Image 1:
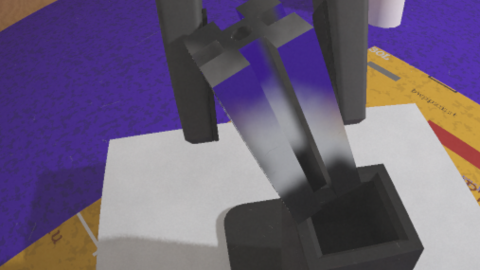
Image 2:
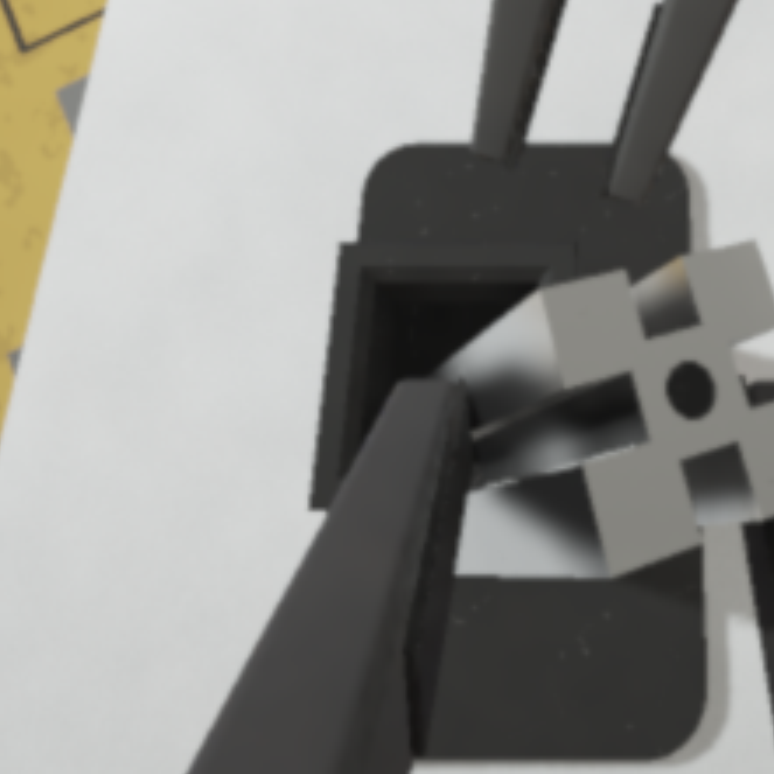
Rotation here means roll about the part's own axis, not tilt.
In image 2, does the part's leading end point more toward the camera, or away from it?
away
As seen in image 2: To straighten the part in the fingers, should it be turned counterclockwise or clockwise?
clockwise
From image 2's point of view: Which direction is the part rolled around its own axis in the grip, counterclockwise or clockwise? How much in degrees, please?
17° counterclockwise
